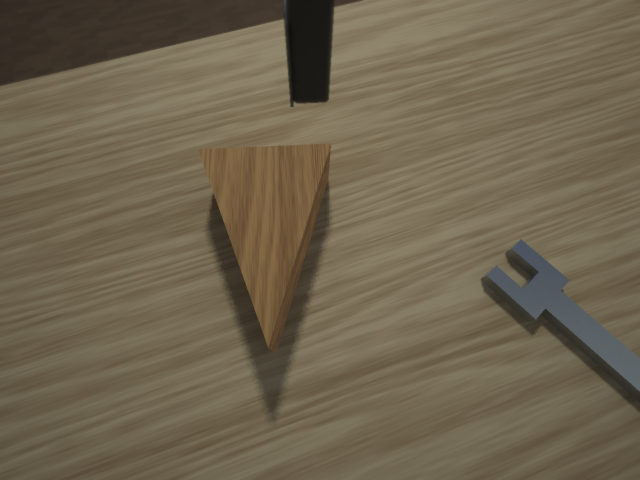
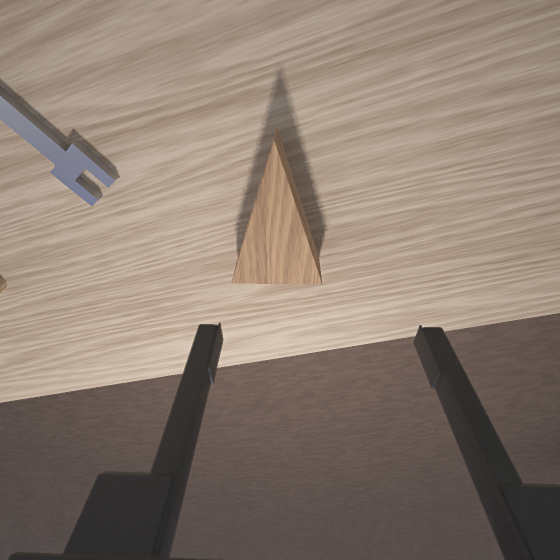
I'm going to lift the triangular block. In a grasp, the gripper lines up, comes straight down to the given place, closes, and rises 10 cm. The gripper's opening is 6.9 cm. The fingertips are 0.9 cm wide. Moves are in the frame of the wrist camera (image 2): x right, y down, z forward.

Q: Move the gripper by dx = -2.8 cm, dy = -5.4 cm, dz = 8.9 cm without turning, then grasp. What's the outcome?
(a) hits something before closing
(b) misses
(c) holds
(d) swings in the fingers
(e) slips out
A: c

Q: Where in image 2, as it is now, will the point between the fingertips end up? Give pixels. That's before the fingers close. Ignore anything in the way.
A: (257, 224)

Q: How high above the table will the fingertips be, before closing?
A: 2.7 cm
